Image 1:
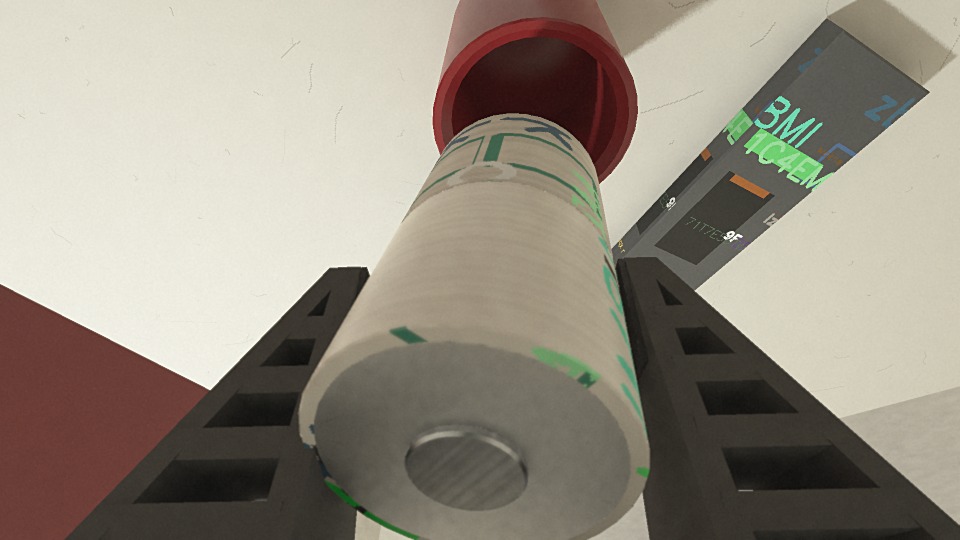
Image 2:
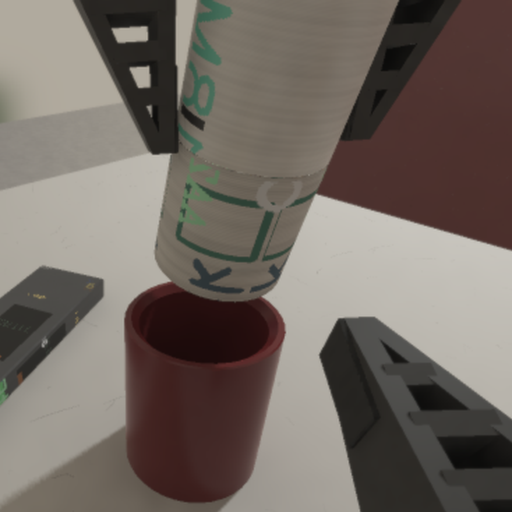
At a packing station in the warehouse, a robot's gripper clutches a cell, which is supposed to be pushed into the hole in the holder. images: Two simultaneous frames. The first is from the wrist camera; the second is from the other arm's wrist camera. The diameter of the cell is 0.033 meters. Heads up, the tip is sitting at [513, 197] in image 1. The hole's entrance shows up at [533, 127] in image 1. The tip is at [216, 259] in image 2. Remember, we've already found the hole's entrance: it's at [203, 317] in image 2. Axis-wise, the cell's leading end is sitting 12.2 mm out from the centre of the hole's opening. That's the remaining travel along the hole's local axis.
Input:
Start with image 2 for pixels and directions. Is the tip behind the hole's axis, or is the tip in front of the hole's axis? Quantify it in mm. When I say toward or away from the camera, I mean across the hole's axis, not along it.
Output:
9 mm behind

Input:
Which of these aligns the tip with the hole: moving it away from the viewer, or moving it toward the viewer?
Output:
Toward

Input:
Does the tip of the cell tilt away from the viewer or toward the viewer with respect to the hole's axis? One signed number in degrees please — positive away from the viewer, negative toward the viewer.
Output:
9

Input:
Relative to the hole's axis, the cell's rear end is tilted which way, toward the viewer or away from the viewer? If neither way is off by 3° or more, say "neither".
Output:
Toward
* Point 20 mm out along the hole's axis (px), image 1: [539, 182]
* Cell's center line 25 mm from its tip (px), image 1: [502, 263]
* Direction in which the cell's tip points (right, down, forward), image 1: [0.13, -0.53, 0.83]
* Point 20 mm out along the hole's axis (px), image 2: [210, 247]
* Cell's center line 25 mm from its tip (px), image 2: [242, 170]
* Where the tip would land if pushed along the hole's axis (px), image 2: [212, 299]
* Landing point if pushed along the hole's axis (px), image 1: [512, 164]

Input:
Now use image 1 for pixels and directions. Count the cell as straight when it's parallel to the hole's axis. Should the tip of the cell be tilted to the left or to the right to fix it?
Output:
The tip should be tilted to the left.

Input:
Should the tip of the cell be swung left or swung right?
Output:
It should be swung left.
